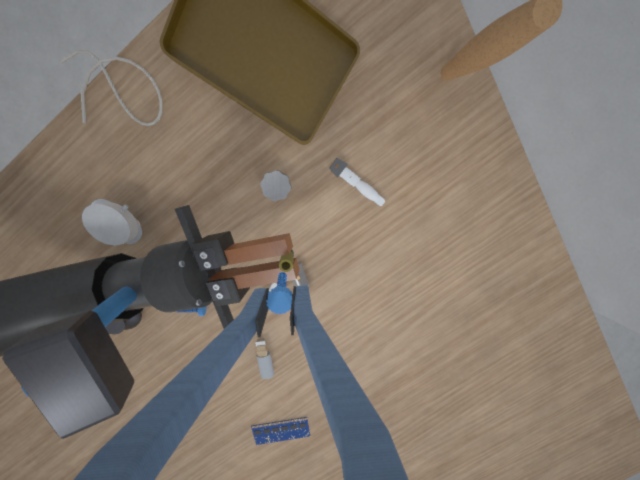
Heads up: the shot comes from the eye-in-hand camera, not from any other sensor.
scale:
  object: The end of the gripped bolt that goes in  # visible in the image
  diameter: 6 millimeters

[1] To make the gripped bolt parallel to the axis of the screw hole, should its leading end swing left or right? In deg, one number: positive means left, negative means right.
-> -2.3
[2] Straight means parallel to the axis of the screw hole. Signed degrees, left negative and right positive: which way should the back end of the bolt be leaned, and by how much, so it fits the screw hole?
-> -2.3°
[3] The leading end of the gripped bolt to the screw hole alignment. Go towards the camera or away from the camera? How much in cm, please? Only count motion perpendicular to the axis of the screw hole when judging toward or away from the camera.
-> 0.07 cm away
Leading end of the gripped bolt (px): (282, 275)
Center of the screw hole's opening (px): (285, 265)
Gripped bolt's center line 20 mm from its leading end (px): (281, 291)
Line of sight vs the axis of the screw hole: 23.0°
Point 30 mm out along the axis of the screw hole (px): (282, 284)
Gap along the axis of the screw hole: 1.89 cm
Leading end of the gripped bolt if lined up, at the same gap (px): (284, 276)
